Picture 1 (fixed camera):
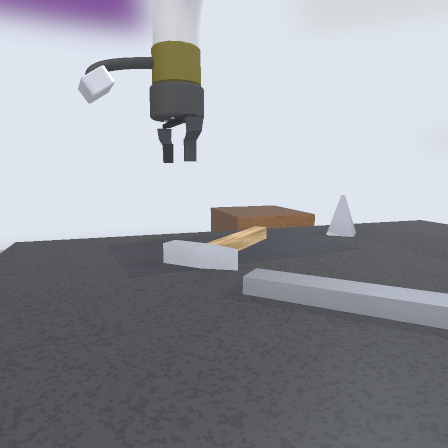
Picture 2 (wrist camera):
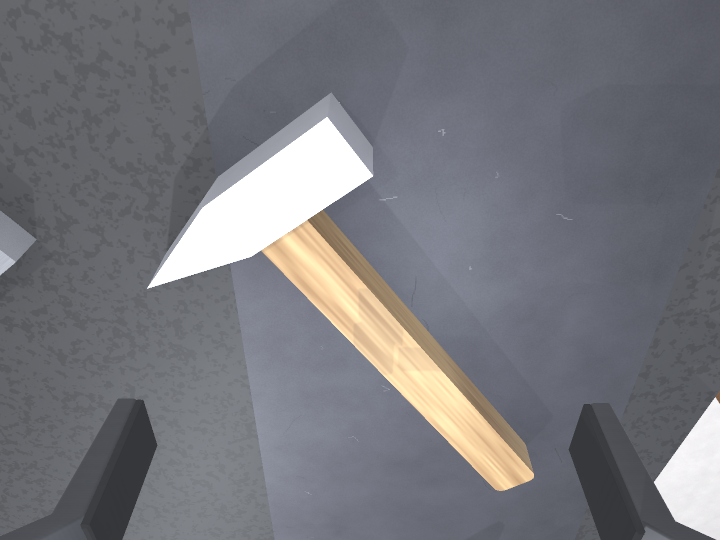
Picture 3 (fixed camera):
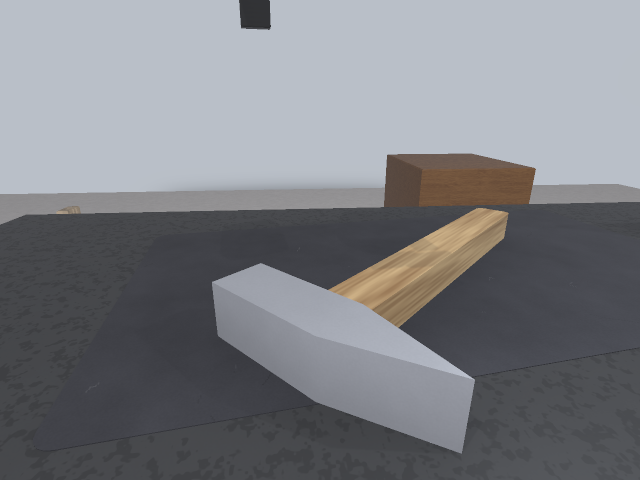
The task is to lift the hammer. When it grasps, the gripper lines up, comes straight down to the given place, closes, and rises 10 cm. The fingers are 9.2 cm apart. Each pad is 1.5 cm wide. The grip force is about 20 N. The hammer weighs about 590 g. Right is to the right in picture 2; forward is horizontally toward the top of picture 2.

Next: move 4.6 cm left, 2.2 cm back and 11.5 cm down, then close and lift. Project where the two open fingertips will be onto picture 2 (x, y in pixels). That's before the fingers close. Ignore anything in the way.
(139, 235) and (365, 237)

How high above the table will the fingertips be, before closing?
2.4 cm

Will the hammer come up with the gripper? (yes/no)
yes

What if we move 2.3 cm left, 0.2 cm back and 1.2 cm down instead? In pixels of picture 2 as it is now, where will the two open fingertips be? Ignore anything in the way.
(73, 386) and (461, 389)

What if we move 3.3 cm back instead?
(179, 511) and (546, 515)
